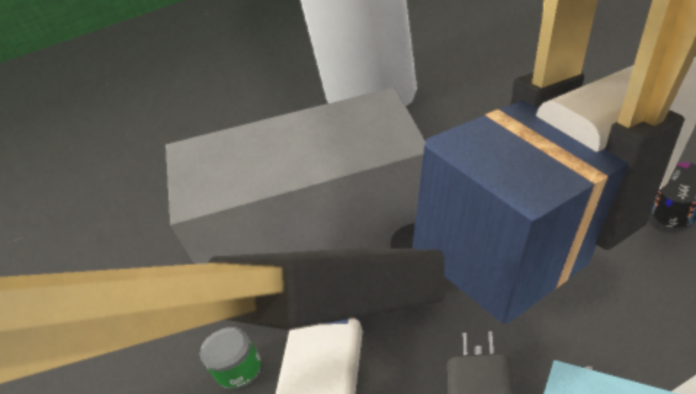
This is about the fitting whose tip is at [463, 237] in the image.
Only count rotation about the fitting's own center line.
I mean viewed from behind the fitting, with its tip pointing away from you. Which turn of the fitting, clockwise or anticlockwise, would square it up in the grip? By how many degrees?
Clockwise, 5°

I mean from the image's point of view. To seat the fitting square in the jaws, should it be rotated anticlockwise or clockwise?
Anticlockwise

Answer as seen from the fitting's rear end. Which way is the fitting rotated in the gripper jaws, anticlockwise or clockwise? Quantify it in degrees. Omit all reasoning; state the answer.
Anticlockwise, 5°
